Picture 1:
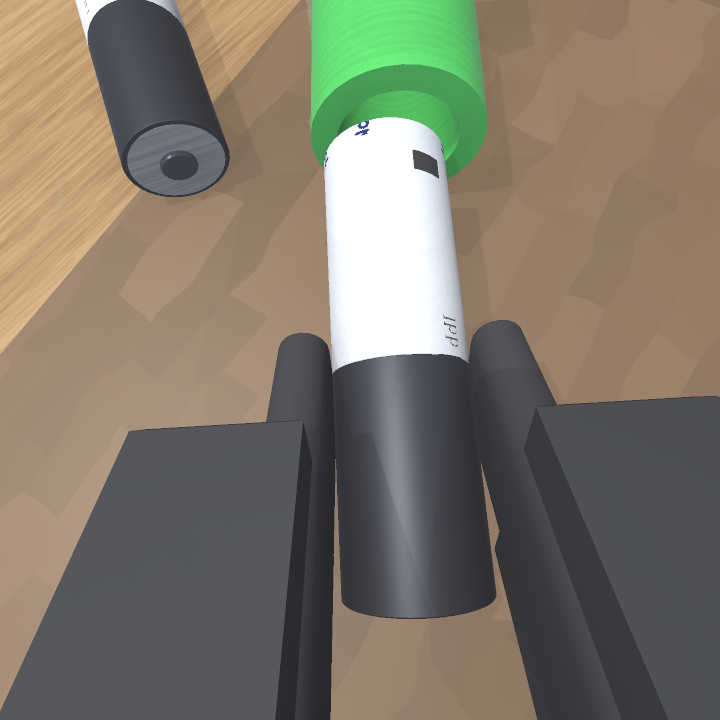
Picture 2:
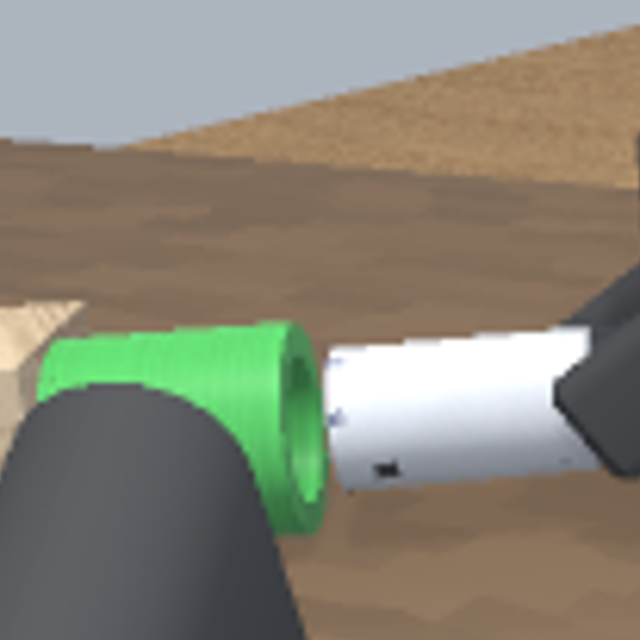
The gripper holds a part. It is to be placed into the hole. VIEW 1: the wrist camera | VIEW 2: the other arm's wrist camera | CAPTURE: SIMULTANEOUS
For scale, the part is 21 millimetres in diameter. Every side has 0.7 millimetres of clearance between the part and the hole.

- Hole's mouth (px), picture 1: (397, 141)
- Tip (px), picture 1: (383, 161)
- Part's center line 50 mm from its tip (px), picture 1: (406, 449)
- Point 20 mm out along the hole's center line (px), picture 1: (402, 239)
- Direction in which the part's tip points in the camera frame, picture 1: [-0.05, -0.97, 0.25]
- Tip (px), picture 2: (337, 420)
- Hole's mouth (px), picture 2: (304, 428)
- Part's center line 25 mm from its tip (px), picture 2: (506, 405)
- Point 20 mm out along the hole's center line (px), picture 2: (437, 418)
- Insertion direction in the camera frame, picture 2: [-1.00, 0.08, -0.03]
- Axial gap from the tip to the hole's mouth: 5.6 mm
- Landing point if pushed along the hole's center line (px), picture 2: (299, 423)
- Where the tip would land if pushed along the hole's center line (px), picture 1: (382, 134)

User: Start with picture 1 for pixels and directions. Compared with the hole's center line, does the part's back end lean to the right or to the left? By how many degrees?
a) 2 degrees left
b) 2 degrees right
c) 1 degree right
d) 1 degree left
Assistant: b

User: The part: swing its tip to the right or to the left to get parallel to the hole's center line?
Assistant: Right

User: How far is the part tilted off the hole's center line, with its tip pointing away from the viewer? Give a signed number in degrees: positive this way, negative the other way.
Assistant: 0

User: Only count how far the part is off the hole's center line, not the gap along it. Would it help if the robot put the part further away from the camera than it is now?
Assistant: Yes

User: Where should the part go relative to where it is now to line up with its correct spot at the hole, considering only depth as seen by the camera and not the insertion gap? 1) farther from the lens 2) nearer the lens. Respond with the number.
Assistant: 1

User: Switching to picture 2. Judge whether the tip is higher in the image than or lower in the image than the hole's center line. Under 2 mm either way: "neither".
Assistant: neither

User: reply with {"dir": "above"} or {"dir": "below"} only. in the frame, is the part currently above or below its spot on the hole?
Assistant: {"dir": "above"}
